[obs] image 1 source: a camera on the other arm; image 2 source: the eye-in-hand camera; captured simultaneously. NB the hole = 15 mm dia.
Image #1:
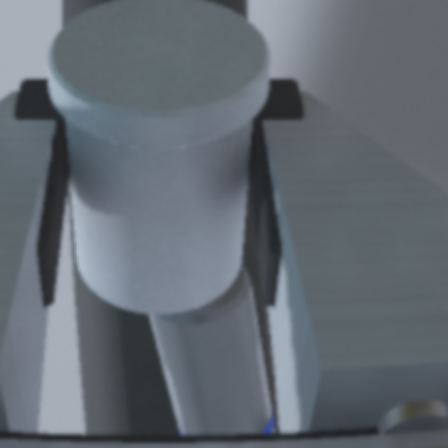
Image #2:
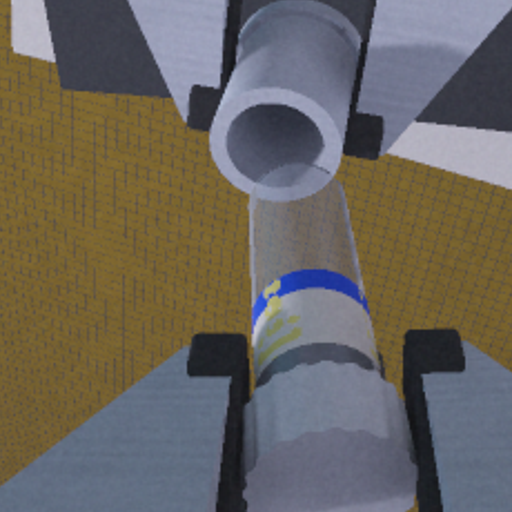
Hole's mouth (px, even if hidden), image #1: [159, 253]
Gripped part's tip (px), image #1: [196, 282]
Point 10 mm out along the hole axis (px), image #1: [159, 306]
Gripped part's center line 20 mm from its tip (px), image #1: [217, 382]
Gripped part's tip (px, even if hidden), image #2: [297, 202]
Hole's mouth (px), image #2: [275, 146]
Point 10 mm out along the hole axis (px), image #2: [264, 183]
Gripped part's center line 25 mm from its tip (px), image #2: [309, 305]
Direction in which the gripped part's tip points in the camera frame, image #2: [-0.10, -0.54, 0.83]
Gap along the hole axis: 8.8 mm
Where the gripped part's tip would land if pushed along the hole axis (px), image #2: [304, 168]
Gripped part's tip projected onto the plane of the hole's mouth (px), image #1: [198, 235]
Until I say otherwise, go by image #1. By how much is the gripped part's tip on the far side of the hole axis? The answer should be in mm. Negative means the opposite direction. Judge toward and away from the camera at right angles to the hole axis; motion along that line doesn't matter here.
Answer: 3.2
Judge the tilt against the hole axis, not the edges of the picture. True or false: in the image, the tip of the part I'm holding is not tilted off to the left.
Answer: False
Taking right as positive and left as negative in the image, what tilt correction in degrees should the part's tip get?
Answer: 10.3°
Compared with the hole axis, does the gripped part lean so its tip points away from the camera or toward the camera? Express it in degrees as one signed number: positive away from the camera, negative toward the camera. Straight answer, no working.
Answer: 6.0
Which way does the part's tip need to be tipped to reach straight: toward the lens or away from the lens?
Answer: Toward the lens, by 6.0°.
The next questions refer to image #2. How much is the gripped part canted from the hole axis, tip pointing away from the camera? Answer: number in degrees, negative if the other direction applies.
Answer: 7.2
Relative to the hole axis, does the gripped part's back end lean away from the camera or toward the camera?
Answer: Toward
